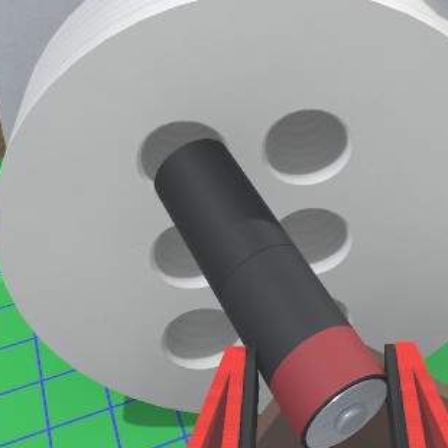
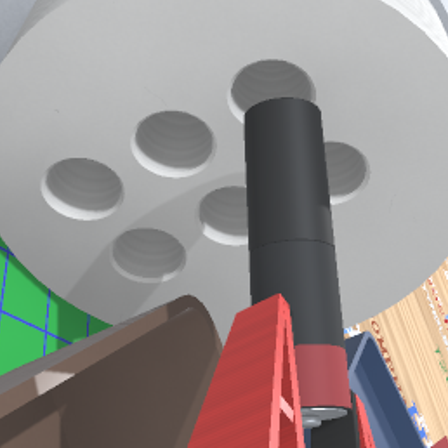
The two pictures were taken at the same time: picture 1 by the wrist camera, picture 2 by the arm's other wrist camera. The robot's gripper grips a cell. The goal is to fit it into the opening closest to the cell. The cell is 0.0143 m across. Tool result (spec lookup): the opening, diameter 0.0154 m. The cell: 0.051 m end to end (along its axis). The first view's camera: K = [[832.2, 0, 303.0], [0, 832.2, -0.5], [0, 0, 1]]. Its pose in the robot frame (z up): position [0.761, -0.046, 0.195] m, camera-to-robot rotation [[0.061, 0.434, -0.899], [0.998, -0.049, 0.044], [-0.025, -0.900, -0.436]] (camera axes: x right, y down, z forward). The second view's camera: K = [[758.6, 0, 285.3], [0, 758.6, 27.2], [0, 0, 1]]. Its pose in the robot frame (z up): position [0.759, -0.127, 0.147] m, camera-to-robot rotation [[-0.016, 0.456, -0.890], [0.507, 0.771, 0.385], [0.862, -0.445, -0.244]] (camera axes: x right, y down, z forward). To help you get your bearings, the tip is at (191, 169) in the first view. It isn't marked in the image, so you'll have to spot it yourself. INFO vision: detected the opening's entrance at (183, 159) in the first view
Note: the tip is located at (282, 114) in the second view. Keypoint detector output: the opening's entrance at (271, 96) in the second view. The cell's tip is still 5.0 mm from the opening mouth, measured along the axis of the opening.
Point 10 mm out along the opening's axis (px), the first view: (183, 195)
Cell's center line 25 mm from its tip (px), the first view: (259, 275)
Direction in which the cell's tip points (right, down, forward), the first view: [-0.51, -0.51, 0.69]
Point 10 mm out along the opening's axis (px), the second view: (271, 129)
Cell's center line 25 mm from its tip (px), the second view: (291, 248)
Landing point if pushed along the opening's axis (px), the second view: (281, 98)
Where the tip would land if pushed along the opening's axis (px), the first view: (191, 152)
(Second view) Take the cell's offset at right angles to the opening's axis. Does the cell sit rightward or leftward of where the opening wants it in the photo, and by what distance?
Rightward, 2.0 mm
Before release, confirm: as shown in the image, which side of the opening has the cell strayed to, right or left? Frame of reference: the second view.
Right
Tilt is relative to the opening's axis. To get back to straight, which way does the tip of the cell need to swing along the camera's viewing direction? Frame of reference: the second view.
Away from the camera
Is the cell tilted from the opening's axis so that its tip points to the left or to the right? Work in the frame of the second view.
Left
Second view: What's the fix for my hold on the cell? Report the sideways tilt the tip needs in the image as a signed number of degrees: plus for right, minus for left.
3°
